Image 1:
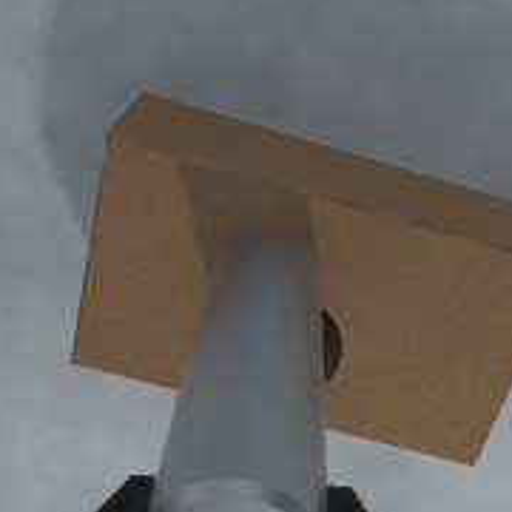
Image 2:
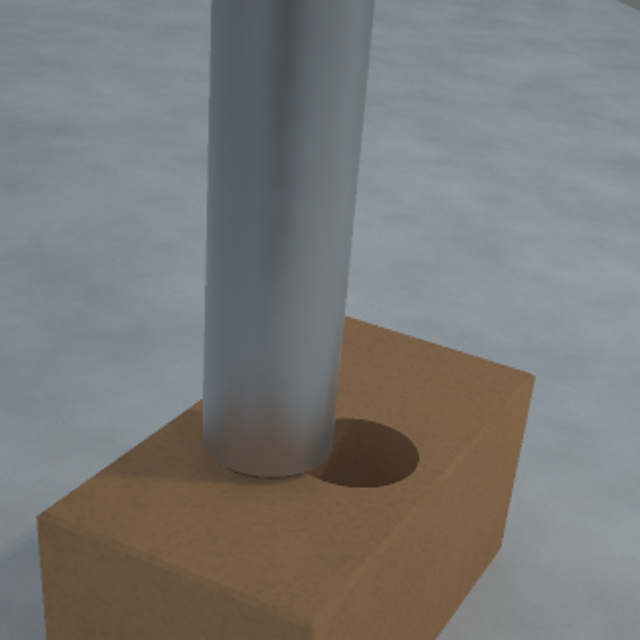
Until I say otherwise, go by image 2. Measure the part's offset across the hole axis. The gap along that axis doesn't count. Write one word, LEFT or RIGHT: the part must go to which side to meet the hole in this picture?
RIGHT
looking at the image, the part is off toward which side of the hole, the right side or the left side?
the left side
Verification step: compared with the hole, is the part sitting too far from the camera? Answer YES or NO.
NO
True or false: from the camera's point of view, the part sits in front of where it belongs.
True
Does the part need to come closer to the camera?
No.
